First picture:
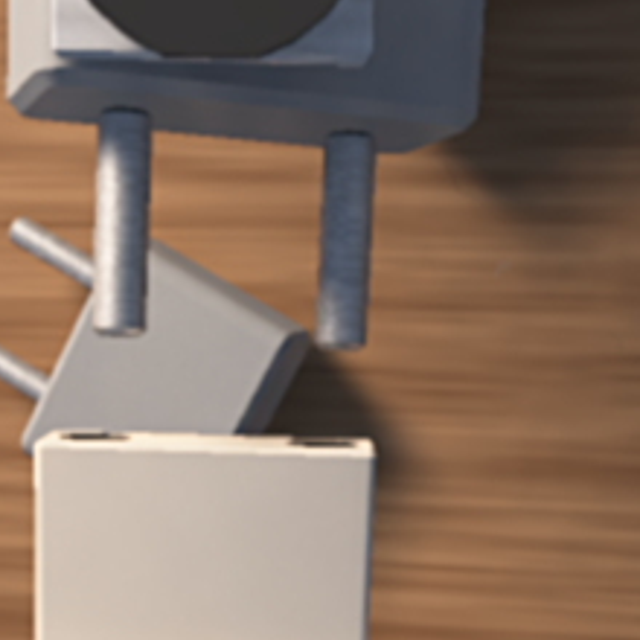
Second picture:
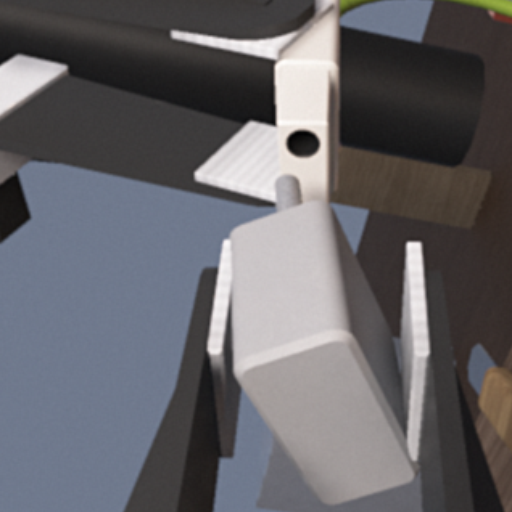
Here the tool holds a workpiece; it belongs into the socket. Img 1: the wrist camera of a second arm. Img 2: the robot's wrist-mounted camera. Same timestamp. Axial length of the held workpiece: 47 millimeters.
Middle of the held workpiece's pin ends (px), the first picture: (231, 343)
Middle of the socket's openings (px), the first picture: (208, 440)
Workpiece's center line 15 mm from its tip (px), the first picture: (239, 152)
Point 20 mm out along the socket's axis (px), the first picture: (213, 187)
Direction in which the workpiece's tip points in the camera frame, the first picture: [-0.04, 0.98, 0.17]
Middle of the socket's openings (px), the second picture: (304, 187)
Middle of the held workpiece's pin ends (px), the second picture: (306, 222)
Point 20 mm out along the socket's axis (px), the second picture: (299, 259)
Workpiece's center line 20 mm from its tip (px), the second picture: (316, 300)
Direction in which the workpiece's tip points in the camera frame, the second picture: [-0.10, -0.66, 0.74]
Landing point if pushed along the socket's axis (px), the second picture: (308, 195)
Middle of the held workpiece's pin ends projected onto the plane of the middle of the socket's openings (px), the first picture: (229, 440)
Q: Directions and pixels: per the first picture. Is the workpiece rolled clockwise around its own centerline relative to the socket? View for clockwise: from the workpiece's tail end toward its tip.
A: No
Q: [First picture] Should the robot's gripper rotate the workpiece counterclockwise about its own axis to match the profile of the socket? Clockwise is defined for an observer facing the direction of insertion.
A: No
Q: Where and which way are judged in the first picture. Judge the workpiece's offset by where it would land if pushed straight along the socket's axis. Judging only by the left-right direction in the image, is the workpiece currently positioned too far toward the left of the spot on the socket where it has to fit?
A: No
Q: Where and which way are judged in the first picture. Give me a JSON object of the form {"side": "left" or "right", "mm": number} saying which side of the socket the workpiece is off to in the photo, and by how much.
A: {"side": "right", "mm": 1.8}
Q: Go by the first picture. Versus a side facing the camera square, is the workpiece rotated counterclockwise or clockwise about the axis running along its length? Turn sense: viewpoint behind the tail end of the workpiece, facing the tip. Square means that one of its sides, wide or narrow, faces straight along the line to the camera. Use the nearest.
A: Counterclockwise
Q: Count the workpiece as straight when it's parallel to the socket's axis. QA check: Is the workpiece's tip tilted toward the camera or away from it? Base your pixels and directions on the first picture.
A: The tip is tilted 6.7° toward the camera.
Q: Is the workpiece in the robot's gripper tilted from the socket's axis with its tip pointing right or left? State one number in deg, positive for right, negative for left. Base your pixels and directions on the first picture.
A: -1.0
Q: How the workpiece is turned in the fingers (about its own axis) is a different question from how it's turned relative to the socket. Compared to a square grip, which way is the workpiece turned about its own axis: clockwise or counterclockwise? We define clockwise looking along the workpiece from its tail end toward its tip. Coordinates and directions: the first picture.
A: Counterclockwise
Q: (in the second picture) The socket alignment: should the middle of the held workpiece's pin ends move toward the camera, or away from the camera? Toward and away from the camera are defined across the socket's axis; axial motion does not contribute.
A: Toward
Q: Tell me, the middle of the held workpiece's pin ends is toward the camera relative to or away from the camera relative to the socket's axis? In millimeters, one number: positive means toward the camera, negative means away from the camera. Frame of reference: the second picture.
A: -1.7
